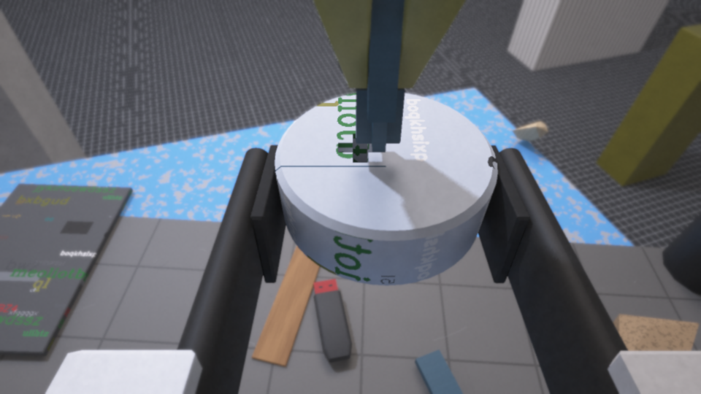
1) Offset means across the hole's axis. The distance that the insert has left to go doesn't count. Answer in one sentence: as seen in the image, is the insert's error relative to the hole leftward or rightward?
Its error is rightward.

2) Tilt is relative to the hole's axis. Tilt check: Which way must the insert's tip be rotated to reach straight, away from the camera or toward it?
The tip must be rotated 5° away from the camera.

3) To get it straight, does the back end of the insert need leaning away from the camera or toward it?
Toward the camera

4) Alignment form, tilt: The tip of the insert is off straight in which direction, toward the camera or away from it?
The tip is off straight by 5° toward the camera.

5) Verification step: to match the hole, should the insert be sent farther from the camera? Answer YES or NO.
YES
